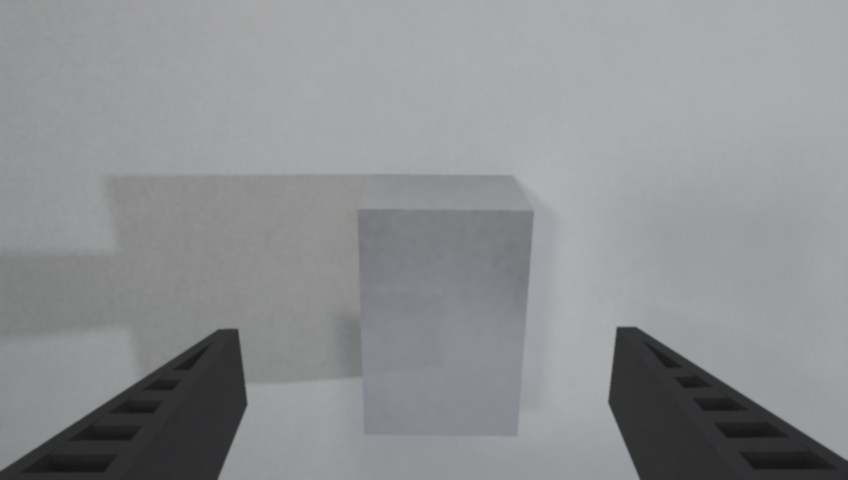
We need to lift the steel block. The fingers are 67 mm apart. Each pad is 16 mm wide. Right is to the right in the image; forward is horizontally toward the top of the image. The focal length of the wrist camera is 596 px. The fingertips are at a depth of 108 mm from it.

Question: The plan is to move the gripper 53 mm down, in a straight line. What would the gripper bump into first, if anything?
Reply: The table

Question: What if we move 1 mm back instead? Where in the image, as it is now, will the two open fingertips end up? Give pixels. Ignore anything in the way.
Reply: (243, 370) and (611, 368)

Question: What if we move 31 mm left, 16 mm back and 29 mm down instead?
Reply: (153, 360) and (436, 359)

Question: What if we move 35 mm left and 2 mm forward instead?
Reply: (47, 358) and (417, 356)
